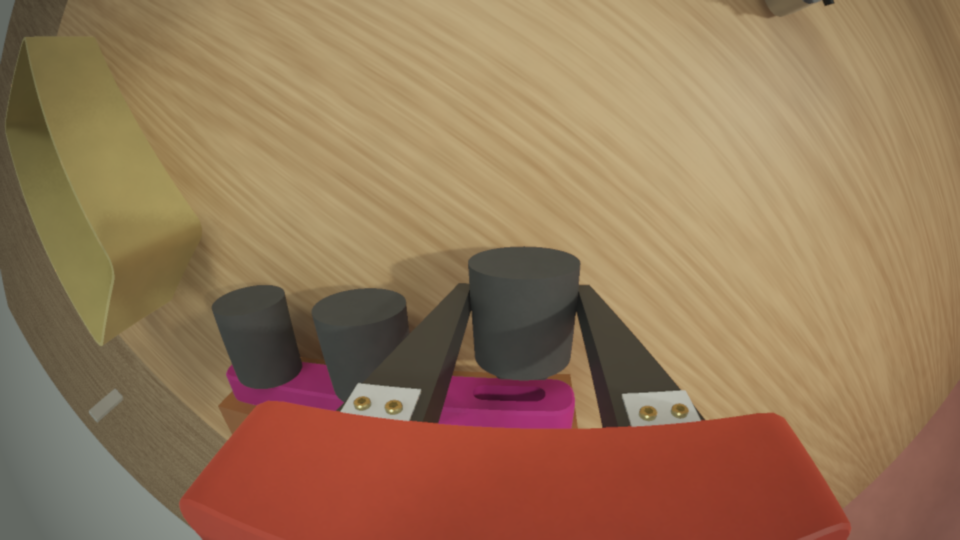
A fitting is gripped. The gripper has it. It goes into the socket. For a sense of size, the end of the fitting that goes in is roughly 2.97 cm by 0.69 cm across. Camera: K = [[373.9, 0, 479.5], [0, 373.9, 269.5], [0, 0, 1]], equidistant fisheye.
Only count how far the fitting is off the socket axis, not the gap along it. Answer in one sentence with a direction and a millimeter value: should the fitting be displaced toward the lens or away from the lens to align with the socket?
It should be displaced 1.8 mm toward the lens.

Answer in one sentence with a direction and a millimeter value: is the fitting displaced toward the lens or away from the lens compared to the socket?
It is displaced 1.8 mm away from the lens.

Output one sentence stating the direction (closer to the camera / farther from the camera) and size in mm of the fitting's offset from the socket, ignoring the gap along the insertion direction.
The fitting is 1.8 mm farther from the camera.

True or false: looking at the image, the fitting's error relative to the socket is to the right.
True

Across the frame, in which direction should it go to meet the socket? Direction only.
left
